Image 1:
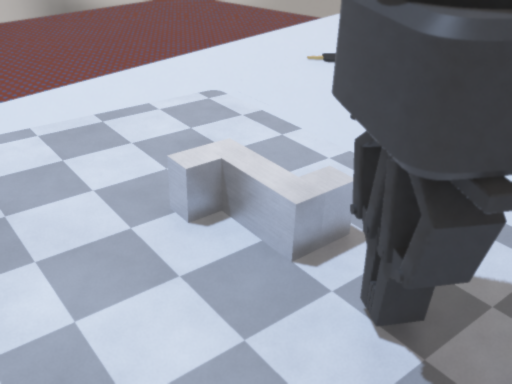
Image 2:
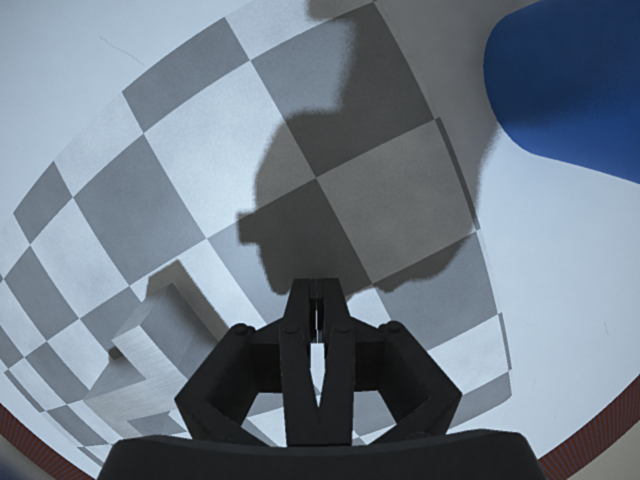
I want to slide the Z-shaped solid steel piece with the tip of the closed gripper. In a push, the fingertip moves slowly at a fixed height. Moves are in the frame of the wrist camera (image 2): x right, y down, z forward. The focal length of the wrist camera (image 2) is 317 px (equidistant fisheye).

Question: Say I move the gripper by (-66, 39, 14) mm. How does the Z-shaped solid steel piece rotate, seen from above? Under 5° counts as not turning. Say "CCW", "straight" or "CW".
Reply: CW

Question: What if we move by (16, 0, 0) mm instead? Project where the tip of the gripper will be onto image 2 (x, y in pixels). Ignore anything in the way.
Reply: (354, 301)
